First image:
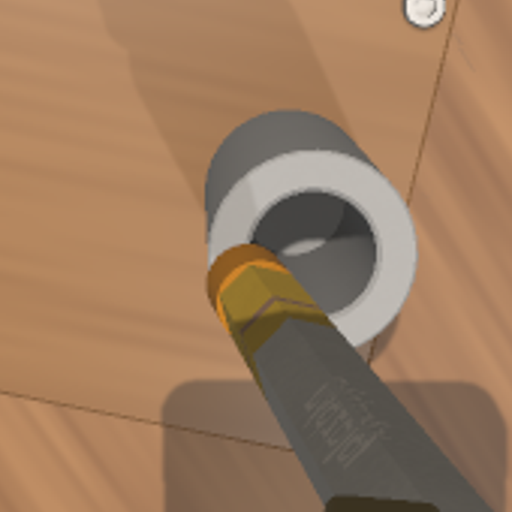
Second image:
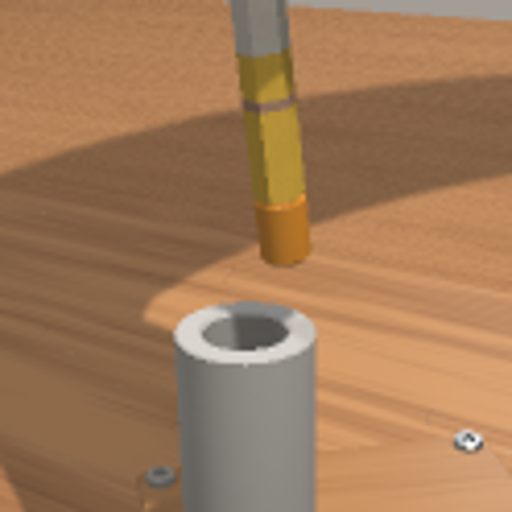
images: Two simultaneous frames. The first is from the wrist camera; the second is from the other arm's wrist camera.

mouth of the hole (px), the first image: (313, 255)
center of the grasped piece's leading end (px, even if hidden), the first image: (245, 282)
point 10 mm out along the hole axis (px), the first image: (319, 271)
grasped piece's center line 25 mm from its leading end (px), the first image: (277, 329)
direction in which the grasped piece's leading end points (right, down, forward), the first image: [-0.15, -0.22, 0.96]
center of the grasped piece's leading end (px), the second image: (286, 258)
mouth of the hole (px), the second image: (245, 330)
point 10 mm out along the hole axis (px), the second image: (243, 281)
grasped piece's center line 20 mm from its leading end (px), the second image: (275, 157)
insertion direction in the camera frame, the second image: [0.05, 0.91, 0.41]
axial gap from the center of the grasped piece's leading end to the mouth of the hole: 12.7 mm
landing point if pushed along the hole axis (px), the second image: (286, 319)
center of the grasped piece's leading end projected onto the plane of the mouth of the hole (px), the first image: (242, 262)
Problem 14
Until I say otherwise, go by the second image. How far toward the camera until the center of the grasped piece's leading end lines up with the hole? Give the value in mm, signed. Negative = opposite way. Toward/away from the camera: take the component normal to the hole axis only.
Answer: 4.3
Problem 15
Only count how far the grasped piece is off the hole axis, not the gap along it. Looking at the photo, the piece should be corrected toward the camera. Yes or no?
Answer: Yes
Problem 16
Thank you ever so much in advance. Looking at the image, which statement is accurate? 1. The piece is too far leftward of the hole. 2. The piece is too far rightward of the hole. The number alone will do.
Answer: 2
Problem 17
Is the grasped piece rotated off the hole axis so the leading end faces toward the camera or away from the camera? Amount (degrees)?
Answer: 3 degrees away
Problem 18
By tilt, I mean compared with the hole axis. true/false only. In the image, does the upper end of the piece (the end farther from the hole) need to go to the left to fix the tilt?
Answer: false
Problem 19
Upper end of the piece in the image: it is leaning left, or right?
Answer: left
